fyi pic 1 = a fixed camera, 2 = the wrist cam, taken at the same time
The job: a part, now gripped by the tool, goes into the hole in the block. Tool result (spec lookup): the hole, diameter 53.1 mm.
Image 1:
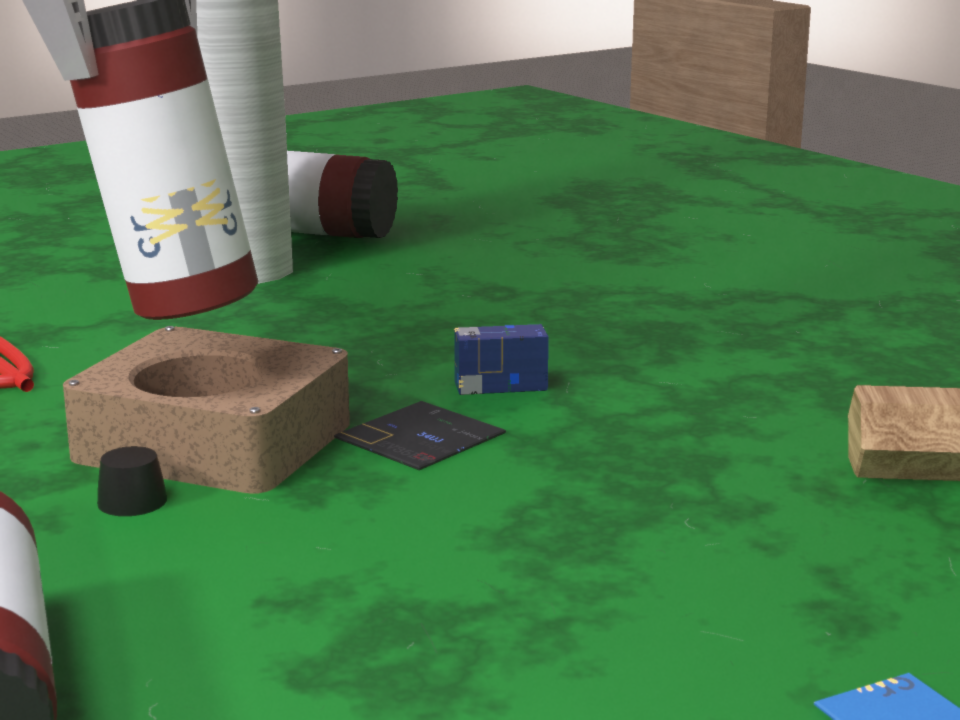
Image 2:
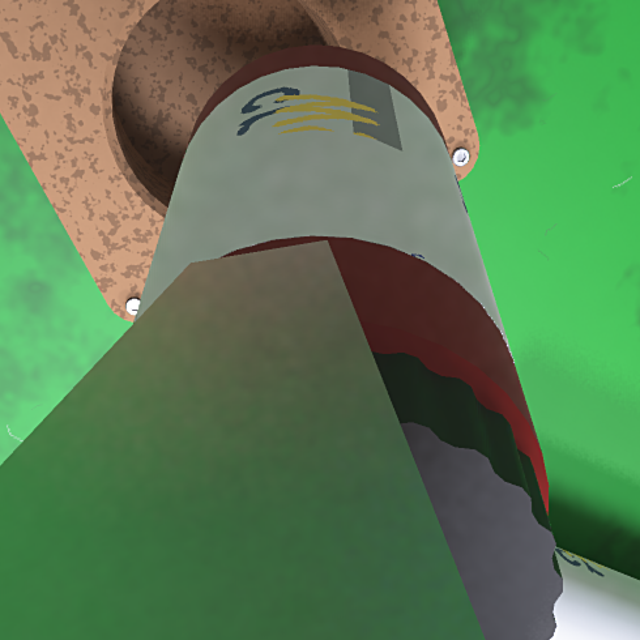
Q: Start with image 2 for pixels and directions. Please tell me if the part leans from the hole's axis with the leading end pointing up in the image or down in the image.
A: Up
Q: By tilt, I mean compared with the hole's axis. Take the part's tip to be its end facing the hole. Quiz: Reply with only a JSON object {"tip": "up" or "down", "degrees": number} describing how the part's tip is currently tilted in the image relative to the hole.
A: {"tip": "up", "degrees": 6}
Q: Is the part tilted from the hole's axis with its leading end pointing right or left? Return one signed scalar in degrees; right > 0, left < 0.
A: 10
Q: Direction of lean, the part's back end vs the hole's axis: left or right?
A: Left
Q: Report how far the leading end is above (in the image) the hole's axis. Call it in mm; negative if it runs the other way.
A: -6.6
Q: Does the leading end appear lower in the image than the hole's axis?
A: Yes
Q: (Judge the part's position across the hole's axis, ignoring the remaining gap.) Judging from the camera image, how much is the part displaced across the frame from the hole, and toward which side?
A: 11.9 mm toward the right
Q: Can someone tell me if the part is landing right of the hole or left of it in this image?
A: It's landing right of it.
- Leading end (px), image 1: (197, 300)
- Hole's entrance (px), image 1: (198, 372)
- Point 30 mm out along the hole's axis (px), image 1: (193, 303)
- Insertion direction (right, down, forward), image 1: [0.00, 0.94, 0.34]
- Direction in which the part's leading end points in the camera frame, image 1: [0.19, 0.93, 0.30]
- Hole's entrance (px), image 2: (235, 110)
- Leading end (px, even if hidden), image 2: (316, 180)
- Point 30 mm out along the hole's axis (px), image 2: (251, 141)
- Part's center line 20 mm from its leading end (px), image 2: (316, 221)
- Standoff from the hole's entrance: 35.7 mm
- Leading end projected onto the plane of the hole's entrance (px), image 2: (289, 139)
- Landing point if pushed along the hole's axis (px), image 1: (202, 383)
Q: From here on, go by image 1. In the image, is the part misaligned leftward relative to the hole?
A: No
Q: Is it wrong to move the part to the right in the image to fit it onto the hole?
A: Yes
